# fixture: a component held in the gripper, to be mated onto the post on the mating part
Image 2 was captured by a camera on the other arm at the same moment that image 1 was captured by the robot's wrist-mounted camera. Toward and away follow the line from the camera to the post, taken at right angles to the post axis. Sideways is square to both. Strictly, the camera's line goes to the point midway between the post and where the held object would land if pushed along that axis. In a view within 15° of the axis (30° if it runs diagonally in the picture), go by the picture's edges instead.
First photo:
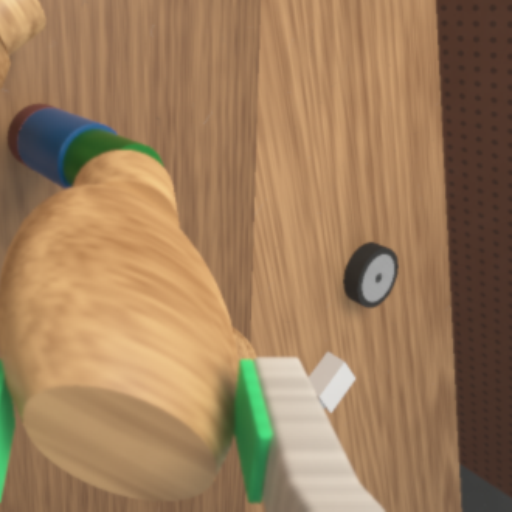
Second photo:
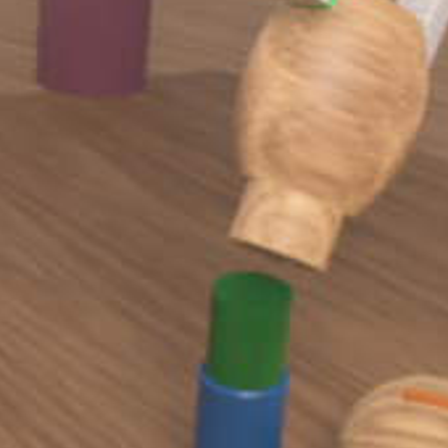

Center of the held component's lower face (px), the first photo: [123, 195]
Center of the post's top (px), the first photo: [133, 180]
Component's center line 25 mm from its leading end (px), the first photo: [122, 251]
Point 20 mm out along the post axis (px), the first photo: [175, 200]
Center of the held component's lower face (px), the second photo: [275, 256]
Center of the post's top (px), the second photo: [252, 289]
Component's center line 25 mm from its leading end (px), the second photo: [307, 167]
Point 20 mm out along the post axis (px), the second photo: [259, 218]
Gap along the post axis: 7 mm
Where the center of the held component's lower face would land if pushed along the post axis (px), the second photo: [272, 281]
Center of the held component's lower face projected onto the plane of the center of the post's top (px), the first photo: [109, 188]
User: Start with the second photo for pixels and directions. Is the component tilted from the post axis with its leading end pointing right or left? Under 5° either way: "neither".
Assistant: Left
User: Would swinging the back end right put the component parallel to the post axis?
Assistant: No
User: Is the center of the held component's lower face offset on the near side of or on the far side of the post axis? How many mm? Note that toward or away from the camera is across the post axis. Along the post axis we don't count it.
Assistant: Far side, 6 mm
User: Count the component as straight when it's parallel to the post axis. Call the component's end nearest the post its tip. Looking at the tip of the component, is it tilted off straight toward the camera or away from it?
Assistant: Toward
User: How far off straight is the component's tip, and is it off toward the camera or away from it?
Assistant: 30°, toward the camera
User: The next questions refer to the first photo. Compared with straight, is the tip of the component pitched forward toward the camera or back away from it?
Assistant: The tip is pitched back away from the camera.
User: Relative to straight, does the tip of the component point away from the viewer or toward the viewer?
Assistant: away
